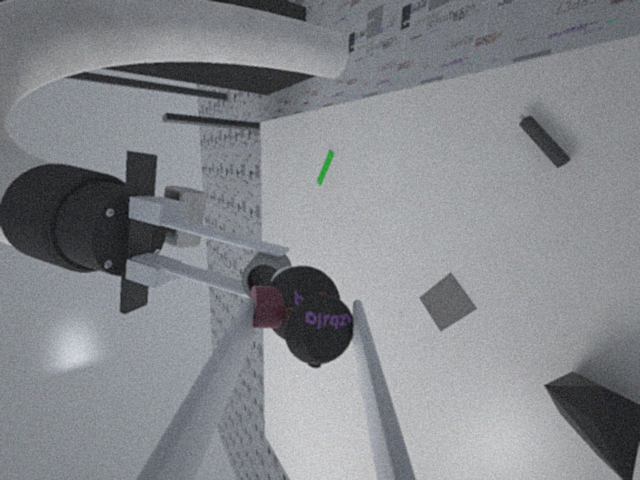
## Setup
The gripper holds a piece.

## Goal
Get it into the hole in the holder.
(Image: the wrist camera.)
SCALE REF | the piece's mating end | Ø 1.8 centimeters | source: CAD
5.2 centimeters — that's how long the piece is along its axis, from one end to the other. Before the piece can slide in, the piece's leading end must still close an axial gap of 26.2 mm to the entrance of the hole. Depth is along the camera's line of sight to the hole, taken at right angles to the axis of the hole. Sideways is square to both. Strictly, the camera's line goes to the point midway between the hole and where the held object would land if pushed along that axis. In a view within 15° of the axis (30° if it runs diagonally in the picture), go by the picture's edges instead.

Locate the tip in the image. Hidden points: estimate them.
[288, 283]

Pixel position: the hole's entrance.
[264, 281]

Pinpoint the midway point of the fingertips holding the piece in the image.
[303, 318]

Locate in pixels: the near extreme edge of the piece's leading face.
[294, 267]

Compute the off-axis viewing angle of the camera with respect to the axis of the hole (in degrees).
22°

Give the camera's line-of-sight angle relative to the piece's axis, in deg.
25°

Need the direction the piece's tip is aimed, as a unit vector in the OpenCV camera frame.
[-0.34, -0.24, 0.91]

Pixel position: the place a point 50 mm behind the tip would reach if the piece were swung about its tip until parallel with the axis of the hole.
[272, 338]

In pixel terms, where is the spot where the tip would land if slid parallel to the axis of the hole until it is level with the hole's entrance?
[293, 267]

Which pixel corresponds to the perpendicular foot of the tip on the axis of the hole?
[255, 300]

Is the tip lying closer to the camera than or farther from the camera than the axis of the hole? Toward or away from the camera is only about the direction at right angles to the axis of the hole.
closer

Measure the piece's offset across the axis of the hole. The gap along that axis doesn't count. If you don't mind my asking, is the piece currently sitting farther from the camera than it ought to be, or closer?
closer

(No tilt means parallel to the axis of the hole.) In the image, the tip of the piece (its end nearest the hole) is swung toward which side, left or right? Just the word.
left

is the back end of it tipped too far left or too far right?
right
